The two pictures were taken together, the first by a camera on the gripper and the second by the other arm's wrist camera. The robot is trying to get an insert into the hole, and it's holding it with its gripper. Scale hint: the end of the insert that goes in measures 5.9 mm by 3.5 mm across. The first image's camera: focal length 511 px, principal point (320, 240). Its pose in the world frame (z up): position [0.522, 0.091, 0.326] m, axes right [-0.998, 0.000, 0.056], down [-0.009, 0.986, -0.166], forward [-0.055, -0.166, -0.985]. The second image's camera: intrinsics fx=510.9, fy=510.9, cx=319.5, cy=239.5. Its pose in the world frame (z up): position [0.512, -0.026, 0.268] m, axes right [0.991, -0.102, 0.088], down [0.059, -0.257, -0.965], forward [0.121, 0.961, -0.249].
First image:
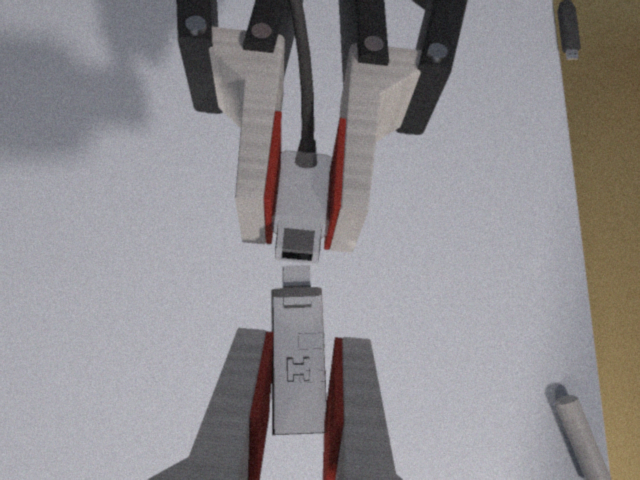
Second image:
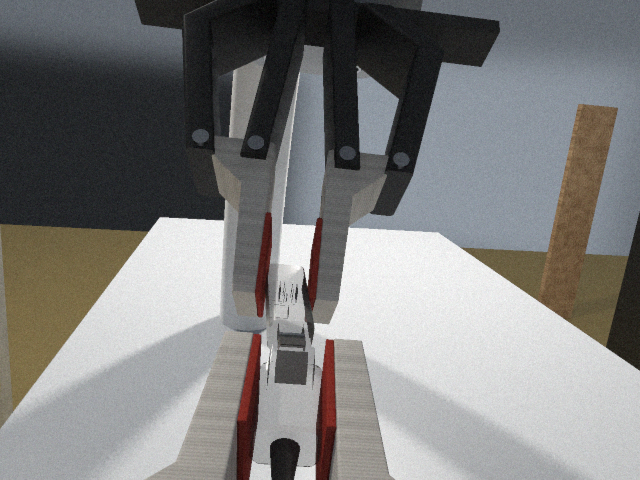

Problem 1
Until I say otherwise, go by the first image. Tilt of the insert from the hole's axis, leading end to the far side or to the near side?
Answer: near side
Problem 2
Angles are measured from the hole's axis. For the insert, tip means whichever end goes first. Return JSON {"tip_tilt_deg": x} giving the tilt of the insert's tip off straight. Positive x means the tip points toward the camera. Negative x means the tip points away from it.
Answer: {"tip_tilt_deg": 3.4}
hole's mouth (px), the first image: (297, 256)
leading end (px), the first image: (296, 267)
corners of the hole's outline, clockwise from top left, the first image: (281, 251), (312, 254), (311, 261), (281, 258)
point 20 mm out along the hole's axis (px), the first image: (288, 347)
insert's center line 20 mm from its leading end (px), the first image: (298, 361)
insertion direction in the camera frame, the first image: [0.07, -0.92, 0.39]
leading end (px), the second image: (292, 350)
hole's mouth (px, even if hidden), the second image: (292, 358)
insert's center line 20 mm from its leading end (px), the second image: (287, 303)
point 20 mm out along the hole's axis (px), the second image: (296, 306)
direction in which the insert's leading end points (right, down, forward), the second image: [0.11, 0.42, -0.90]
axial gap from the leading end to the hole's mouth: 2.6 mm
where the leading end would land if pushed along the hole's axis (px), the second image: (291, 358)
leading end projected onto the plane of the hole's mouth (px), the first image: (297, 256)
